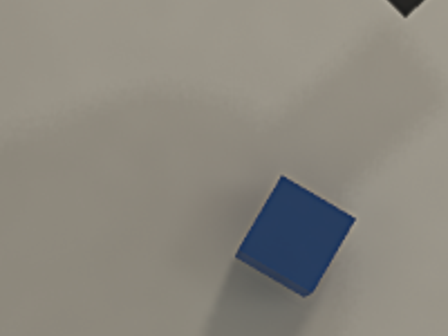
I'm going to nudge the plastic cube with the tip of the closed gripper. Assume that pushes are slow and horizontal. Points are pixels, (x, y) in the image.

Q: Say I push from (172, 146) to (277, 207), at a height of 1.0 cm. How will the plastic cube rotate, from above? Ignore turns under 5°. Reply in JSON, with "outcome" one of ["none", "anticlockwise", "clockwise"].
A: {"outcome": "clockwise"}
